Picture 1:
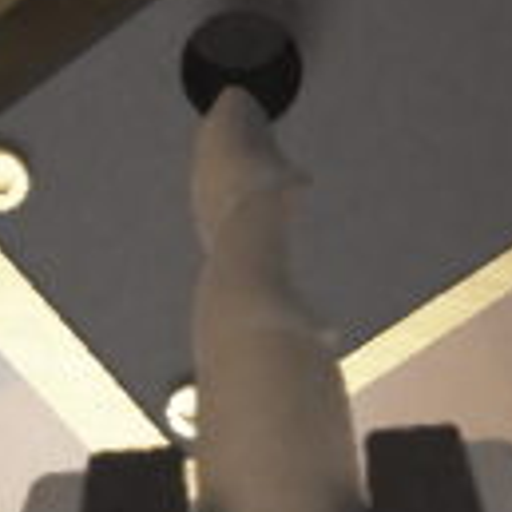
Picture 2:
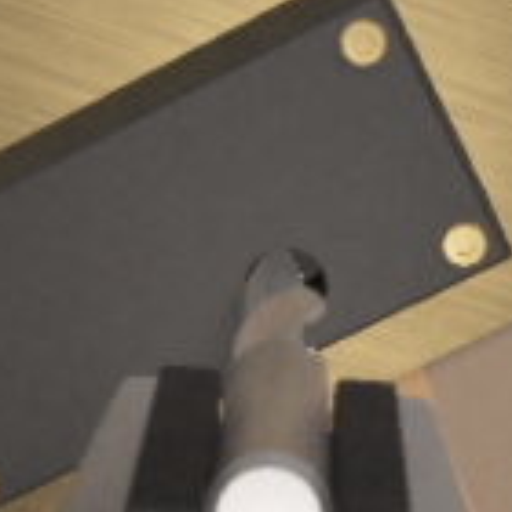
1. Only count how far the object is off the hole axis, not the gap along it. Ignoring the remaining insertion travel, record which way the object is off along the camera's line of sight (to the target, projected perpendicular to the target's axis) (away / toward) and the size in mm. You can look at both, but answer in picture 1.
Away, 3.4 mm

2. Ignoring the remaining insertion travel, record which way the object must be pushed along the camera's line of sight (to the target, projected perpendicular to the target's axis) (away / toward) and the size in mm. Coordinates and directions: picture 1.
Toward, 3.4 mm

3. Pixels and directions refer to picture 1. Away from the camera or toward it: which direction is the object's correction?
Toward the camera.

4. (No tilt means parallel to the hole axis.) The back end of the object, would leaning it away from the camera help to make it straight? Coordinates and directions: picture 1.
No

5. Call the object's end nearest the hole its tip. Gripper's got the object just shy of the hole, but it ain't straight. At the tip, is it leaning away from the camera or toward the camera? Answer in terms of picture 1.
Toward
